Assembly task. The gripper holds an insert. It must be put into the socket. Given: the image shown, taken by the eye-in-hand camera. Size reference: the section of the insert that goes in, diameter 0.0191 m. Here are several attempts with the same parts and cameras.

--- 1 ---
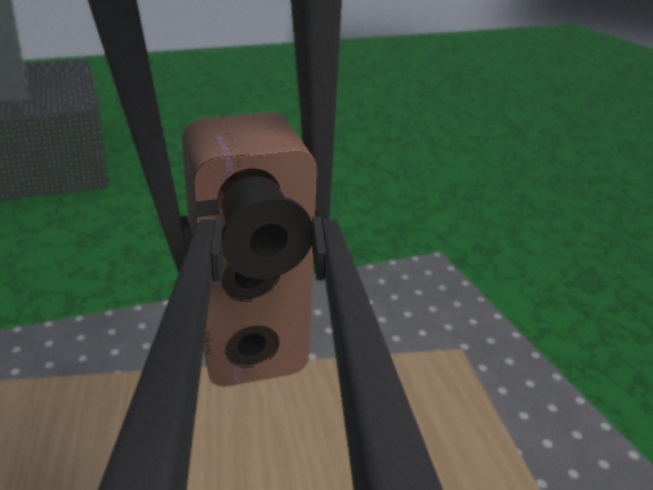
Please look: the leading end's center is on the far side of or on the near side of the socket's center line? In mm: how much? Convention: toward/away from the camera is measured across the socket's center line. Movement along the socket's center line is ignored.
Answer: near side, 0.2 mm
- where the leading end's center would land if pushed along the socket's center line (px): [249, 196]
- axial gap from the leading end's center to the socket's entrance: 4.9 mm

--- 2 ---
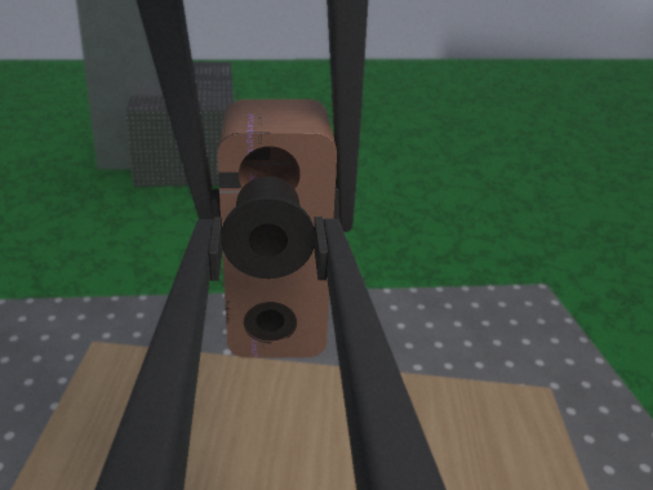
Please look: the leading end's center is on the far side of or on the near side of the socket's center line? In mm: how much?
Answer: far side, 1.9 mm
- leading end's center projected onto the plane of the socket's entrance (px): [267, 179]
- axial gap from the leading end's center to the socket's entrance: 16.6 mm

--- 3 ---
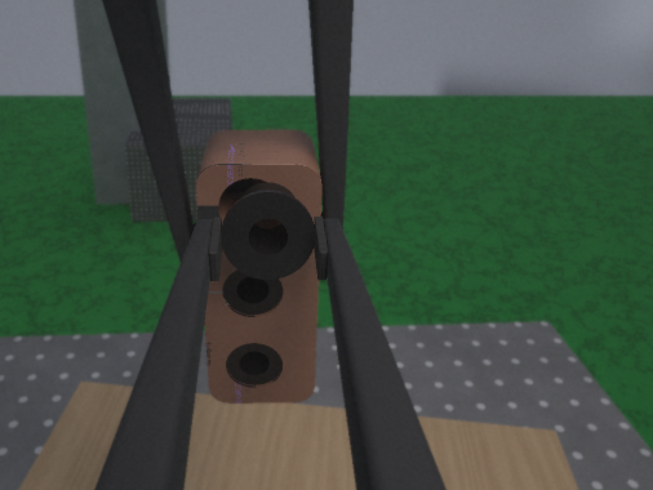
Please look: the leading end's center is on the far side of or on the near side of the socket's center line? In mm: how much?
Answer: far side, 0.1 mm
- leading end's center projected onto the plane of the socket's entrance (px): [267, 208]
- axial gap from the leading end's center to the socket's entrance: 2.4 mm
